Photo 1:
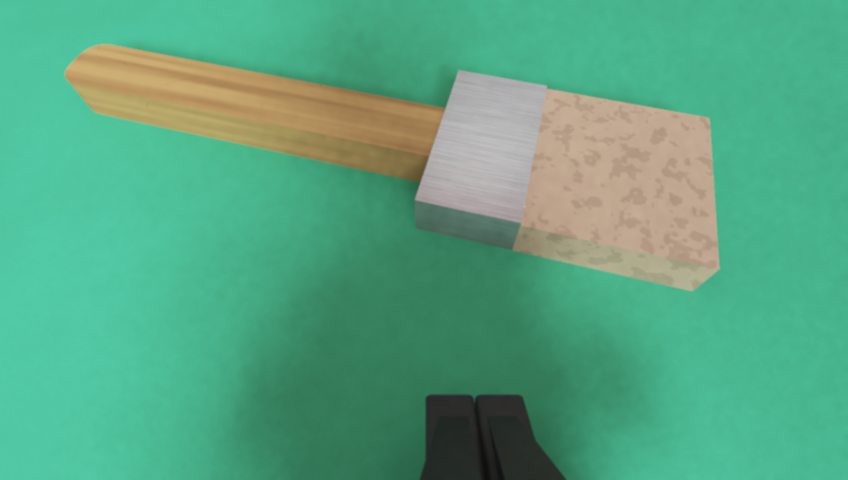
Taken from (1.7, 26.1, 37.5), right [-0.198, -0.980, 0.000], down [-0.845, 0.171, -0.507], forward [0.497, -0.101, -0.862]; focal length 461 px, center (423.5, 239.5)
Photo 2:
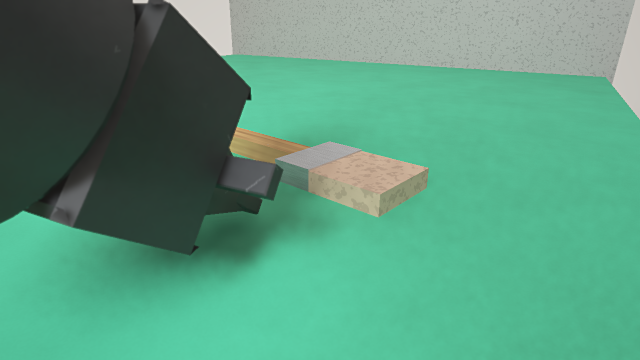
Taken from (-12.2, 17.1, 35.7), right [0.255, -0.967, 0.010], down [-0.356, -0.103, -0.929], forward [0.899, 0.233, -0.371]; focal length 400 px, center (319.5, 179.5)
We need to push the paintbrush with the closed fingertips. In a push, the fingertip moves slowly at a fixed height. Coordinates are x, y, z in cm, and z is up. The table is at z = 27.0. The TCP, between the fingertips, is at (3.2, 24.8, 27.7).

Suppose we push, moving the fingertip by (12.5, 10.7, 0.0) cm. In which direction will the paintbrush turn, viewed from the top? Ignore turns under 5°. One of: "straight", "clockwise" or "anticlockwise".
straight

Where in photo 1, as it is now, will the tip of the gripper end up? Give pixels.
(40, 69)
